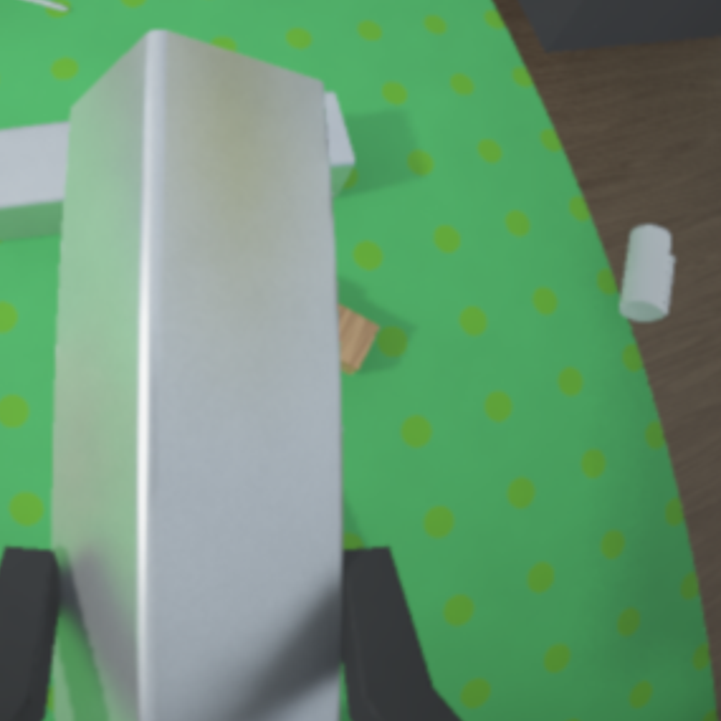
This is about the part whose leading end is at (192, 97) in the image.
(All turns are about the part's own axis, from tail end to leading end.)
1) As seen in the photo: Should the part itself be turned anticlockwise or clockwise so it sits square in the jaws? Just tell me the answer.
anticlockwise

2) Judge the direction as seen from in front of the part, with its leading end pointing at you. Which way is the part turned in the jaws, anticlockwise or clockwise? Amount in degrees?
anticlockwise, 32°

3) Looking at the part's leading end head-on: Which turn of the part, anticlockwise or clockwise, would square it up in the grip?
clockwise
